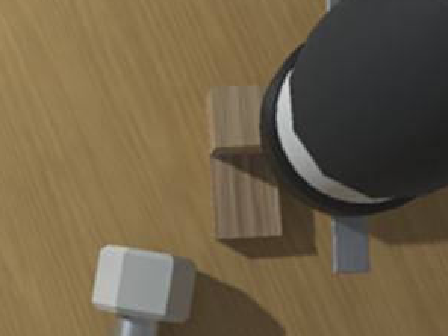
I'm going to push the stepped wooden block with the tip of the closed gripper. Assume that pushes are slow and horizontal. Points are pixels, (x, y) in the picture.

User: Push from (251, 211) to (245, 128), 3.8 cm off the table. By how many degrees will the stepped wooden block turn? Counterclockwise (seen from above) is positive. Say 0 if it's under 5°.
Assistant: 0
